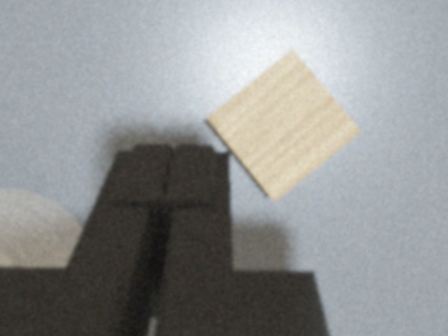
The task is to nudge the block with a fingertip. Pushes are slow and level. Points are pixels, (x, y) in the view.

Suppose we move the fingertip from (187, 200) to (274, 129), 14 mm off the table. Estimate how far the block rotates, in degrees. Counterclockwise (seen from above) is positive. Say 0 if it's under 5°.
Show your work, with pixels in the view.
In the view, it goes mostly right.
The center of mass is at (281, 123).
The push's line passes through the center of mass.
Pushing right, through the center of mass, slides it with almost no turn.
Answer: 0
